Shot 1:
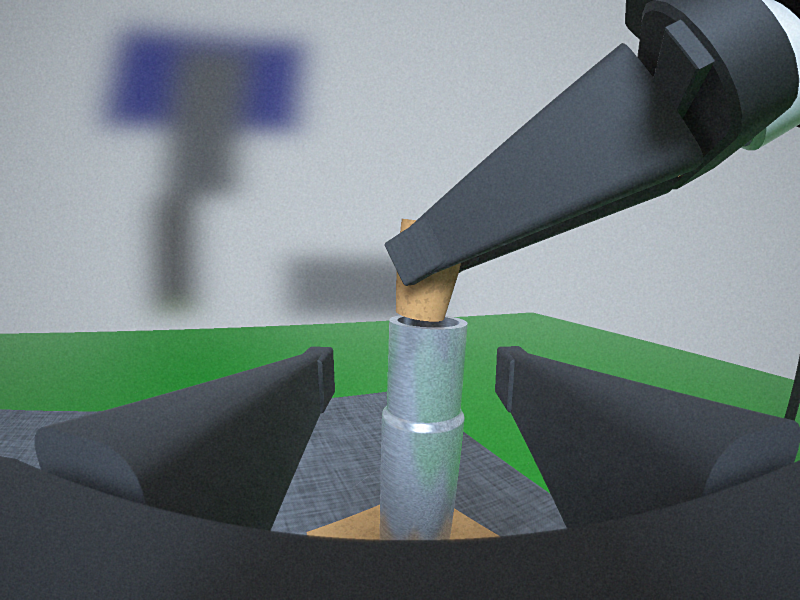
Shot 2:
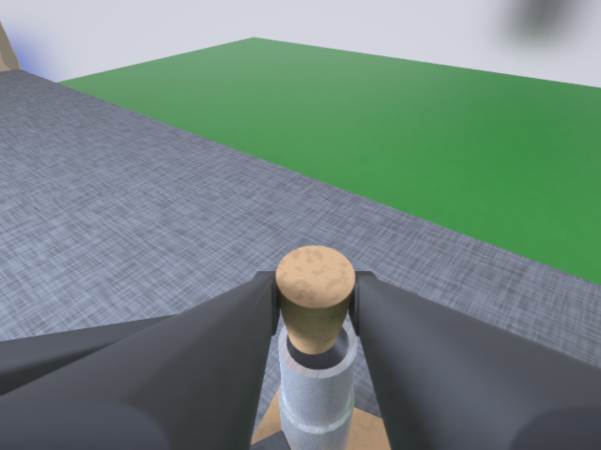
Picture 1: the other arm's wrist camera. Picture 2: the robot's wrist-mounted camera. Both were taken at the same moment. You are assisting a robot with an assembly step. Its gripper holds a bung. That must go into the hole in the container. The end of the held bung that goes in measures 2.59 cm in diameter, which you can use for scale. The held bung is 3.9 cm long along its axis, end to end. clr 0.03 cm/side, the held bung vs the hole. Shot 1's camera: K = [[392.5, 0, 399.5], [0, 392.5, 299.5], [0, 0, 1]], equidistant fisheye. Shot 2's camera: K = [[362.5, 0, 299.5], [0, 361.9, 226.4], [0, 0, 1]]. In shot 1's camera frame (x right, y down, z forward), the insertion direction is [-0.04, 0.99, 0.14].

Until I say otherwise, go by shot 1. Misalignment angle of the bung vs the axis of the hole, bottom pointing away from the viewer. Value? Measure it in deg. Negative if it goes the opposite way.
2
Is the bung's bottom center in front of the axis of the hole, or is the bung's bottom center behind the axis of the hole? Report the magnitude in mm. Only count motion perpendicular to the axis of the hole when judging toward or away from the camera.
0.6 mm in front
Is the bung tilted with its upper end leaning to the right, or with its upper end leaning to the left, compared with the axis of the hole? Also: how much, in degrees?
7° right
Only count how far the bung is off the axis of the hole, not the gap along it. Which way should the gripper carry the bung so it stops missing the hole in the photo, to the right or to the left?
It should carry it to the right.
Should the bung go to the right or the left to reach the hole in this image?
The right
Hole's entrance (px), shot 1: [428, 320]
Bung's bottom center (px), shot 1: [420, 314]
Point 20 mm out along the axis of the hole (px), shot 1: [430, 274]
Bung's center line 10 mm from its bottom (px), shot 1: [423, 291]
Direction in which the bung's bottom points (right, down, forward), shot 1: [-0.15, 0.97, 0.18]
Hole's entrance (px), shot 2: [317, 341]
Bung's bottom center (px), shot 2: [312, 331]
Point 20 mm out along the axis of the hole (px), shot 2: [318, 310]
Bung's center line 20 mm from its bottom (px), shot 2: [314, 304]
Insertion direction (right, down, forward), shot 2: [0.01, 0.79, 0.61]
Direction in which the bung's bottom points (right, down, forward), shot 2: [0.00, 0.71, 0.70]
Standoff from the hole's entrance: 2.7 mm
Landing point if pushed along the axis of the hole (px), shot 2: [312, 334]
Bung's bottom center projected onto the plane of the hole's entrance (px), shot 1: [419, 320]
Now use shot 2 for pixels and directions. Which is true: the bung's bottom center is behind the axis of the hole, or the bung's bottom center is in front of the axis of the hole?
Behind
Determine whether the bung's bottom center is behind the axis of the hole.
Yes
